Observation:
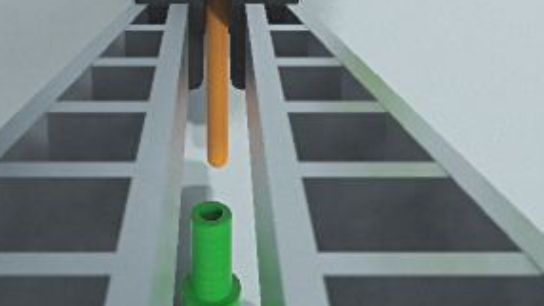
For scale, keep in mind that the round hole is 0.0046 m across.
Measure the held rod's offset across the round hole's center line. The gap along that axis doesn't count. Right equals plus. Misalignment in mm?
1.3 mm
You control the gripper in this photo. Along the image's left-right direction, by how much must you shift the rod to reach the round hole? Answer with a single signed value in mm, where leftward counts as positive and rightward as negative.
+1.3 mm
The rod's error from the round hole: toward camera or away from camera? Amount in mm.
Away from camera, 2.4 mm.
